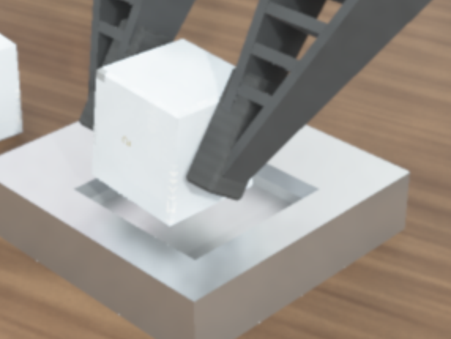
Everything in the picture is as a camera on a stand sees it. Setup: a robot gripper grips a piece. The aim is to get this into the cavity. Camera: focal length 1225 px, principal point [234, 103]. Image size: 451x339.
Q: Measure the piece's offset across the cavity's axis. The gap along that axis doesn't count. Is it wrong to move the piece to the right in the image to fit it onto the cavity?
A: No

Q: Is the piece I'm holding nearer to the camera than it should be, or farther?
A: It's nearer than it should be.

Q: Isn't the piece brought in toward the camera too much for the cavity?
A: Yes

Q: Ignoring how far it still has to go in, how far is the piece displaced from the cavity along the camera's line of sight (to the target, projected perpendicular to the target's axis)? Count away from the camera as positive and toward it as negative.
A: -4 mm

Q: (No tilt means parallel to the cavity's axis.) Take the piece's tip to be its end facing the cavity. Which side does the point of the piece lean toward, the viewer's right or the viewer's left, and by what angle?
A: The viewer's left, 5°
